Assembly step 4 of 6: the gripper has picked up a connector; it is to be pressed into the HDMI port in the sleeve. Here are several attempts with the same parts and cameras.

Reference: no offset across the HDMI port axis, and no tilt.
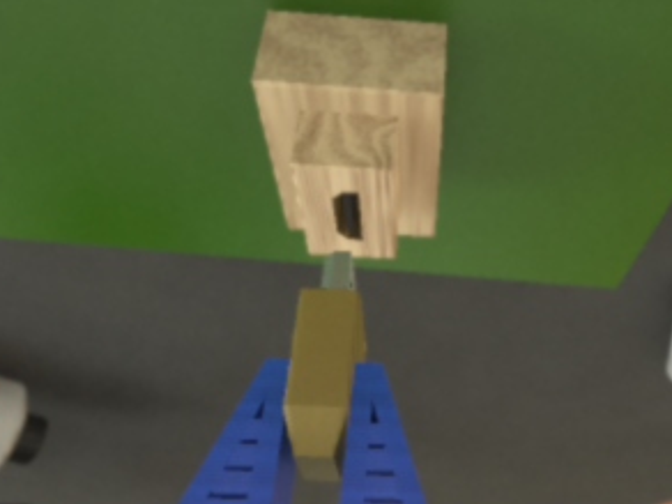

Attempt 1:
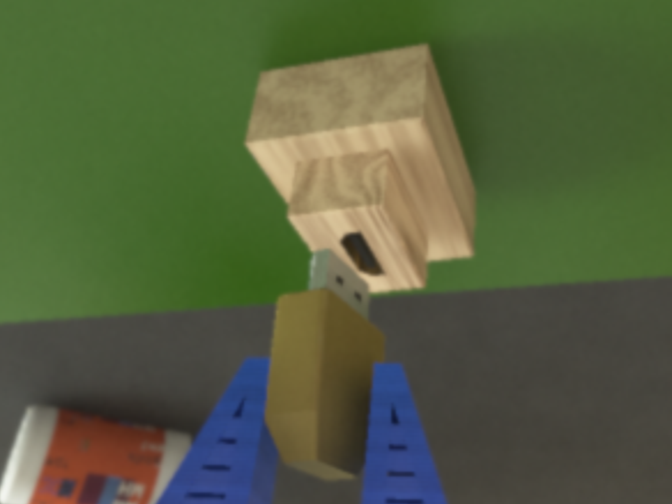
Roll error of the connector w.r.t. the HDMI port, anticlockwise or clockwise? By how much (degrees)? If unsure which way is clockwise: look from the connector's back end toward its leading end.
Anticlockwise, 8.2°
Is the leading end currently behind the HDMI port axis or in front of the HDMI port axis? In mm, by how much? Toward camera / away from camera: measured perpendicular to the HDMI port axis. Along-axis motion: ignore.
In front, 4.4 mm
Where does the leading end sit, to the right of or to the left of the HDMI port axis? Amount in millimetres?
Left, 3.6 mm
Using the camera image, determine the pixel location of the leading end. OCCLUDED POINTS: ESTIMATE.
[339, 268]
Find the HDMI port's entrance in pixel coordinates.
[361, 255]
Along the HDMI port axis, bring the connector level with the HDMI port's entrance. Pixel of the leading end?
[342, 239]

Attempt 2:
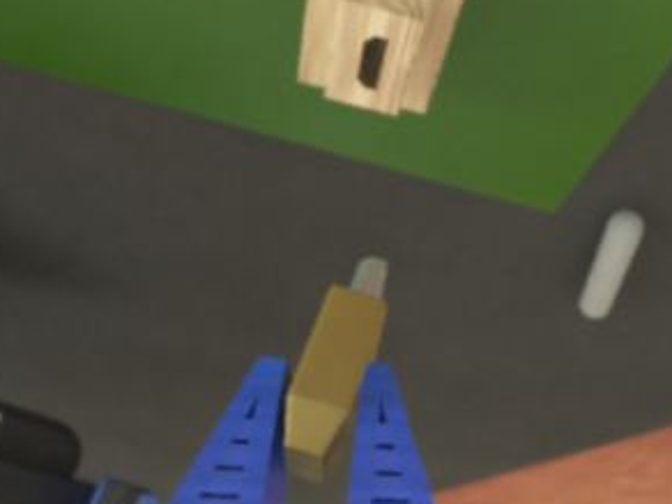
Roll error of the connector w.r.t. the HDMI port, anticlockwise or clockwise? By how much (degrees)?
Anticlockwise, 4.8°
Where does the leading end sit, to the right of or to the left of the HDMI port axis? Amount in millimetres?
Right, 6.4 mm
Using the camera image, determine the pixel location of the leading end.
[371, 279]
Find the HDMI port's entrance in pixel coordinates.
[371, 63]
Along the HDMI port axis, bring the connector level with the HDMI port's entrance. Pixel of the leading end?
[401, 68]

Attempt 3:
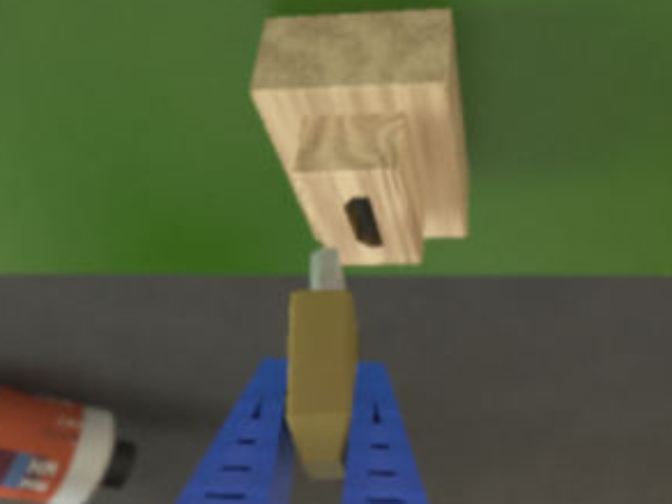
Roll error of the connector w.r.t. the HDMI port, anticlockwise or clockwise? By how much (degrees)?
Clockwise, 8.7°
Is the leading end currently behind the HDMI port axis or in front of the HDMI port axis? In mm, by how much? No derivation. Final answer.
Behind, 3.8 mm
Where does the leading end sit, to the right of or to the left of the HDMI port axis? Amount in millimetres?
Left, 5.1 mm
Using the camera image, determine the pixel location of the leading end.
[328, 267]
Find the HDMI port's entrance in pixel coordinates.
[363, 223]
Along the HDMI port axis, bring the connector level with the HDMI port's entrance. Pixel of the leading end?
[332, 231]

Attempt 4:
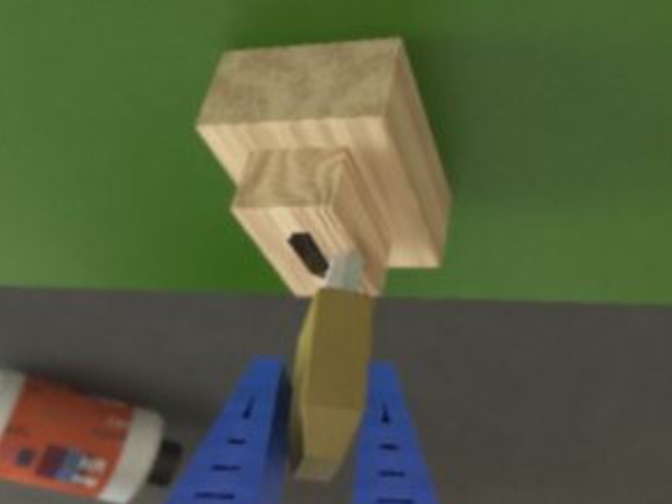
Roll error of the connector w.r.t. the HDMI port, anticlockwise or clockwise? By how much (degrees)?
Clockwise, 30.7°
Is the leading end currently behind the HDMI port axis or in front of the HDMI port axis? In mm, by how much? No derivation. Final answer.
Behind, 1.6 mm
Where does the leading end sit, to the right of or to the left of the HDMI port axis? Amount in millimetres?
Right, 5.3 mm
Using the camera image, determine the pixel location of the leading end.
[340, 272]
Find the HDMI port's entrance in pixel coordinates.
[311, 257]
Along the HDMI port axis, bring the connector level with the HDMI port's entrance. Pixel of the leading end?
[341, 269]

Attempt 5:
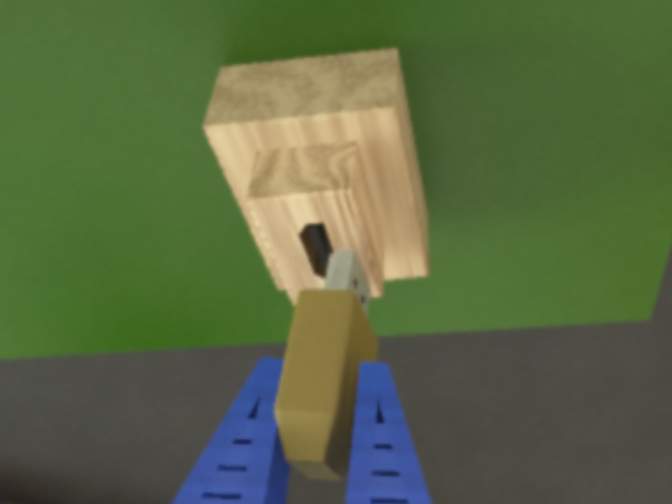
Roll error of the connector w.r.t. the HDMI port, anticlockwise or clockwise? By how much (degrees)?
Clockwise, 1.3°
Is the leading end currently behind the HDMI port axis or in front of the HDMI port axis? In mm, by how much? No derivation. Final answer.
Behind, 0.4 mm
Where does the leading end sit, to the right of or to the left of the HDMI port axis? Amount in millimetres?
Right, 5.3 mm
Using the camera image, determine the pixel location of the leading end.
[350, 268]
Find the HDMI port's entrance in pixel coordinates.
[320, 253]
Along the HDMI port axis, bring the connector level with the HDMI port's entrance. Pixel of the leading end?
[350, 258]

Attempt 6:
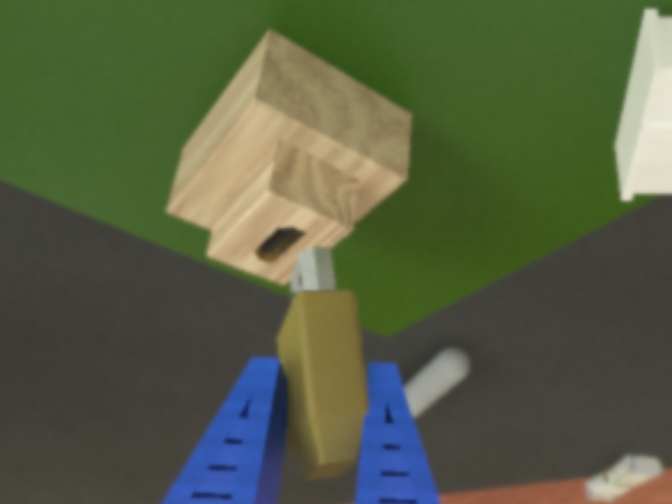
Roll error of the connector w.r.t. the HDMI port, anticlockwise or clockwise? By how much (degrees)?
Anticlockwise, 18.7°
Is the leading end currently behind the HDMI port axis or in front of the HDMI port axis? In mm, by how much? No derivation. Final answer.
In front, 13.2 mm
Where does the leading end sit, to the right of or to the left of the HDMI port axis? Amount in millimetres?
Right, 5.9 mm
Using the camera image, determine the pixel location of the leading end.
[308, 265]
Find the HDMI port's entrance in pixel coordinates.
[277, 244]
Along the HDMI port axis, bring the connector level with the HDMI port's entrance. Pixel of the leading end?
[316, 210]

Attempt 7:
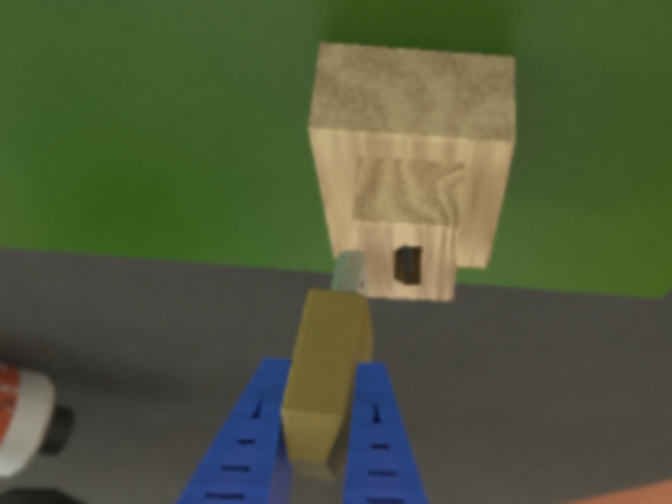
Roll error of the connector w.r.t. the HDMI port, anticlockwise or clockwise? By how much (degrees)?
0.0°
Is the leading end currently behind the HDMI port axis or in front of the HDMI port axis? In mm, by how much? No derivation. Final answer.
Behind, 1.9 mm
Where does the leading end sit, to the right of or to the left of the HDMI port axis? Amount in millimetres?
Left, 8.9 mm
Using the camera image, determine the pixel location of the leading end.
[354, 268]
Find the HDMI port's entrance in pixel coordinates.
[406, 266]
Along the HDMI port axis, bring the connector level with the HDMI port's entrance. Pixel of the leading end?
[354, 267]
